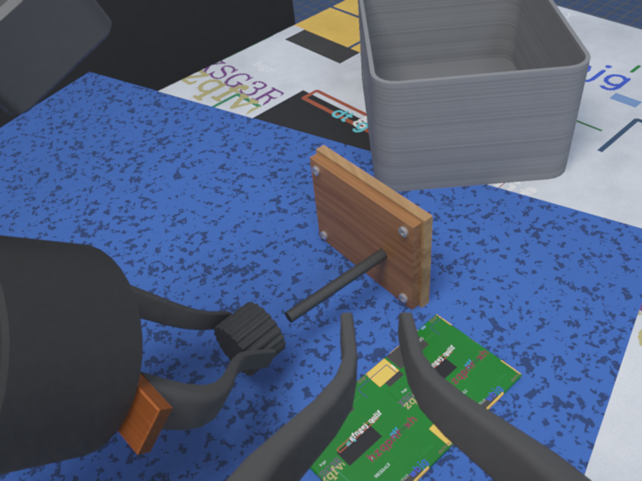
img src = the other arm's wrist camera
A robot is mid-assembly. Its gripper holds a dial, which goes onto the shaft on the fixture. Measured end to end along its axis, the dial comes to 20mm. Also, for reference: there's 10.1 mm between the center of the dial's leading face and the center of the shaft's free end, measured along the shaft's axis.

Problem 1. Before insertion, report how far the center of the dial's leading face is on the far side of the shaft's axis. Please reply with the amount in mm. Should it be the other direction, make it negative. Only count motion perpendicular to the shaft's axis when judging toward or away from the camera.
3.8
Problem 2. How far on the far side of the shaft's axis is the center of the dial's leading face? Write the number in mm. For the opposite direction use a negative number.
3.8
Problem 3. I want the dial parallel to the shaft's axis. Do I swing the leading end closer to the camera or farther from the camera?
Closer
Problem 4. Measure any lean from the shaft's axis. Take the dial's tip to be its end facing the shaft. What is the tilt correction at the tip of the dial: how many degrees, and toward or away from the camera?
4° toward the camera
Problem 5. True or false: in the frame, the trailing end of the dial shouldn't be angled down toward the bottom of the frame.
True
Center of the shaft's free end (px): (288, 317)
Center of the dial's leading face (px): (265, 325)
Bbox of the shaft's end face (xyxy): [284, 312, 292, 322]
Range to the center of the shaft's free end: 29.4 cm
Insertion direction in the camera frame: [0.77, -0.48, 0.41]
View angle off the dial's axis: 71°
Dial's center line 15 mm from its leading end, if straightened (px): (239, 343)
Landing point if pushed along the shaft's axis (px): (283, 314)
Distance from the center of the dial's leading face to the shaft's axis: 4.6 mm
